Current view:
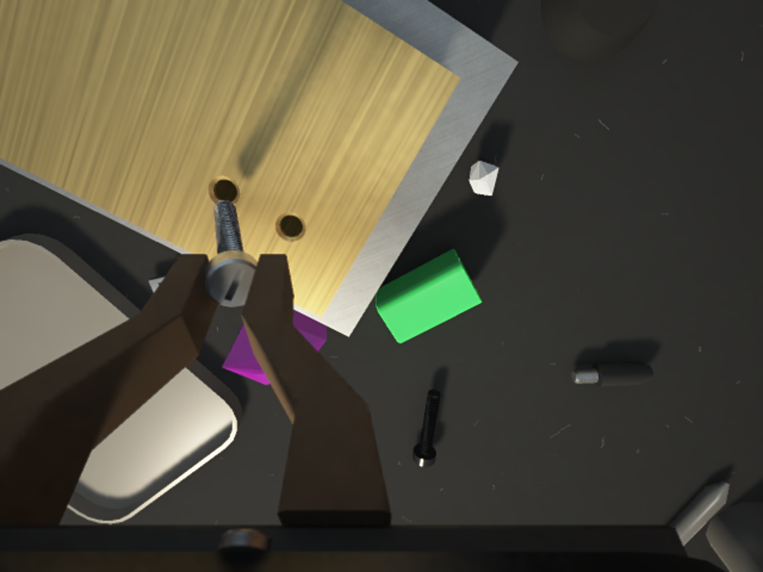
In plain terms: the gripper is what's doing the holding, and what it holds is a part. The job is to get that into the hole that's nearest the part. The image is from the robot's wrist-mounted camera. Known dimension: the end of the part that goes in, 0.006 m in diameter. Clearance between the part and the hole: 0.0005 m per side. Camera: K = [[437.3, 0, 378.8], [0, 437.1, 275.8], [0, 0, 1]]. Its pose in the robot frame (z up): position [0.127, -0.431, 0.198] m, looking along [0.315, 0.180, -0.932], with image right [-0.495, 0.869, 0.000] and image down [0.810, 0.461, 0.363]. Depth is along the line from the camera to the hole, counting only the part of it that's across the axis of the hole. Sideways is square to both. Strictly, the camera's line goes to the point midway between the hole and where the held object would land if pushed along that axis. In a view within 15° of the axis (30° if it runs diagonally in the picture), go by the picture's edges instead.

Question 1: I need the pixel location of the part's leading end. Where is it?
(225, 209)

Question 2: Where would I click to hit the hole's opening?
(224, 191)

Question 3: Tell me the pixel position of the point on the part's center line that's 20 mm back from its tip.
(228, 239)

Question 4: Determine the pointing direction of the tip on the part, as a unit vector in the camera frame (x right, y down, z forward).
[-0.33, -0.49, 0.81]

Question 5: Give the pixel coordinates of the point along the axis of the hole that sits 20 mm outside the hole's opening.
(197, 206)

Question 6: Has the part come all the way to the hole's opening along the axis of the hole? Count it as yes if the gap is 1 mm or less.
no

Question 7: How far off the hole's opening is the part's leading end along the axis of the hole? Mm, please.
7.4 mm

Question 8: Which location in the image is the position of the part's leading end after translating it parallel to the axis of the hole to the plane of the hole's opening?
(233, 203)

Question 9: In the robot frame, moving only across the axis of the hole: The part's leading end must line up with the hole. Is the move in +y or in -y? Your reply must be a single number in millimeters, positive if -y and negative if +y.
3.7

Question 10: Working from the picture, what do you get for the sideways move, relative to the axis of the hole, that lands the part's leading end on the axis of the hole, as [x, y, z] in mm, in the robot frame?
[-2.0, -3.7, 0.0]

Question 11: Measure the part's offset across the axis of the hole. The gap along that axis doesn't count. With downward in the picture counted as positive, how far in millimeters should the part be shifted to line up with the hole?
-4.2 mm

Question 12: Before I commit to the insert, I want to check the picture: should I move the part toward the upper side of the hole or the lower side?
Move it toward the upper side in the picture.

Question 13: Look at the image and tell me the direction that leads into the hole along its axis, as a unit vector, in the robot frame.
[0.00, 0.00, -1.00]

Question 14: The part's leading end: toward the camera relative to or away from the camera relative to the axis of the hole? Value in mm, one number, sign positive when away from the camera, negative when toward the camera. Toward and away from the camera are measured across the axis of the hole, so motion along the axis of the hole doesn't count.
-0.2

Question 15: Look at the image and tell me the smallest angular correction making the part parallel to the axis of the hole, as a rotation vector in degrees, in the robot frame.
[22, 1, 0]

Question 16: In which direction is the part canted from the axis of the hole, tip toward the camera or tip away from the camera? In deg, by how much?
12.7° away

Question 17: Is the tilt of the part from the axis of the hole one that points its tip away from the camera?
yes

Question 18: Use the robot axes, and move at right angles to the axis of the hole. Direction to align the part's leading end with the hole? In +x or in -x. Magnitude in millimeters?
2.0 mm -x

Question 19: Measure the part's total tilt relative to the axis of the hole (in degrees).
21.7
